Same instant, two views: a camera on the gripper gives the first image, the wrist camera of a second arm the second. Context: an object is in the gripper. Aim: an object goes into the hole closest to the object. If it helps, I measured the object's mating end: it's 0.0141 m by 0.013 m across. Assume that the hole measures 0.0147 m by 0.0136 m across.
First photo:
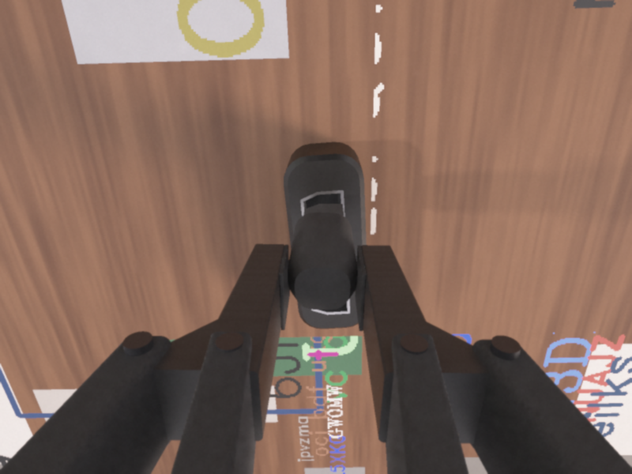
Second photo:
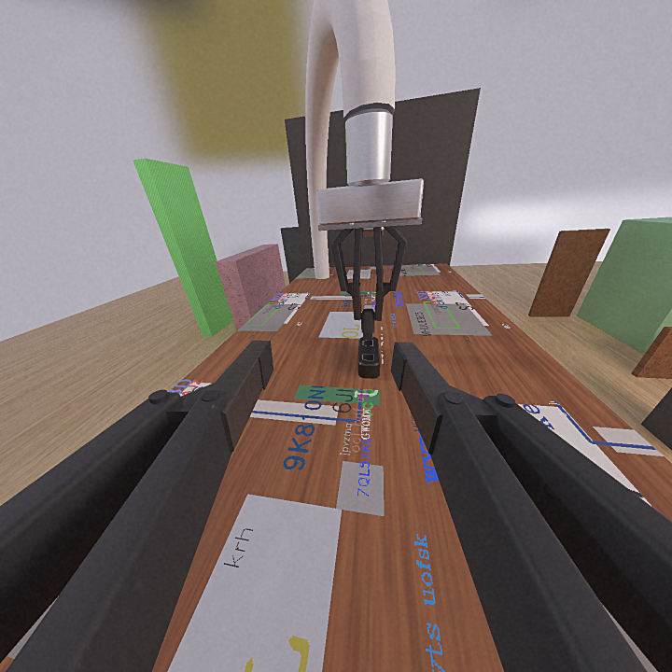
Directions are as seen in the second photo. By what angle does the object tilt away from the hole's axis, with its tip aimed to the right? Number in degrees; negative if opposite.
0
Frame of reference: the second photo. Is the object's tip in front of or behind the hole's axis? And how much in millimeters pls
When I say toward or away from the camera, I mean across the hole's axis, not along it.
0.2 mm in front
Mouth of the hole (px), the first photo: [323, 213]
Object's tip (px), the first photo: [323, 222]
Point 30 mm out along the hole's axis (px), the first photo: [322, 249]
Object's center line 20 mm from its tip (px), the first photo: [322, 247]
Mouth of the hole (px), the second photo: [368, 343]
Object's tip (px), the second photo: [368, 338]
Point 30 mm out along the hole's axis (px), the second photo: [368, 324]
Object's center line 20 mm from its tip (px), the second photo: [368, 325]
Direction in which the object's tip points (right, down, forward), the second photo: [0.07, 0.87, 0.49]
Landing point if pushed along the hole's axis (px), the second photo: [368, 343]
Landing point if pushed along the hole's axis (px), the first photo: [323, 213]
